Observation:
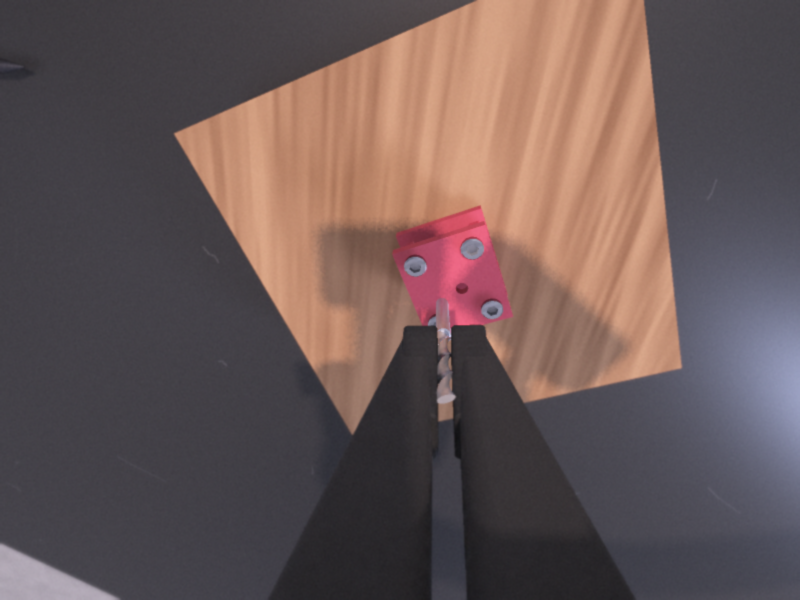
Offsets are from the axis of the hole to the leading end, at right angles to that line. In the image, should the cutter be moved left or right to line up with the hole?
Right
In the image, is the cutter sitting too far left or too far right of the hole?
Left
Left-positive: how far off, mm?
6.2 mm
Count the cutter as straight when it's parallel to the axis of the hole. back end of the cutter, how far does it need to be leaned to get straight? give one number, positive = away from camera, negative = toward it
+12°
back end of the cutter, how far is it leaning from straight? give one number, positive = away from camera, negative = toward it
-12°
